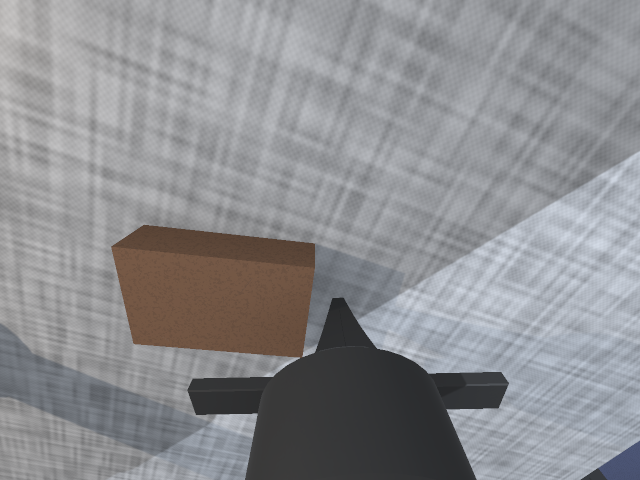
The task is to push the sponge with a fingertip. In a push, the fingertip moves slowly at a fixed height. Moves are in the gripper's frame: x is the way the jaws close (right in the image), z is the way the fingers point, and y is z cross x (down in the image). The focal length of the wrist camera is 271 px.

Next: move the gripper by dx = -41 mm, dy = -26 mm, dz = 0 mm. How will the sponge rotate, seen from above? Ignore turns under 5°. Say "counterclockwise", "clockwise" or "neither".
counterclockwise
